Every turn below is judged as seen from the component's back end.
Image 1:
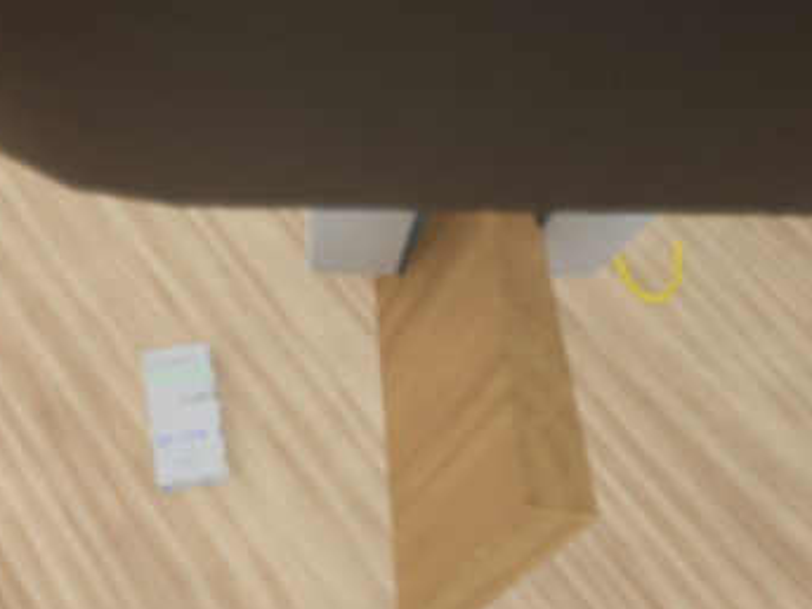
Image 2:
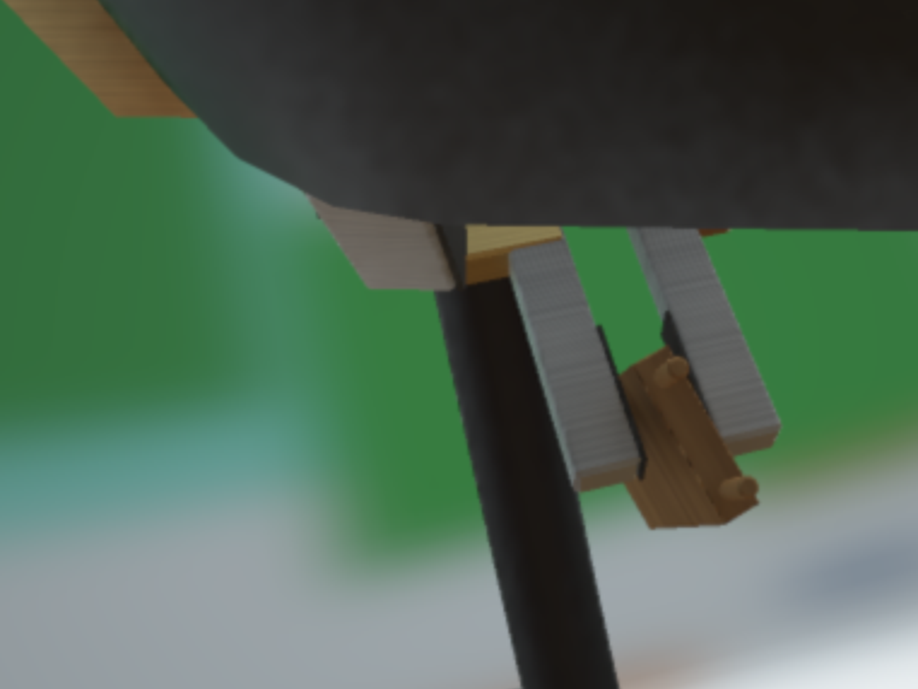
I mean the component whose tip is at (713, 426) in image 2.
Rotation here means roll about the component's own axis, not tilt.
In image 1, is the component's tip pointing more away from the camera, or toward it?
Away
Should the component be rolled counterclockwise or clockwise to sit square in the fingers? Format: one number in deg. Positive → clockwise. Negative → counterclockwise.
-17
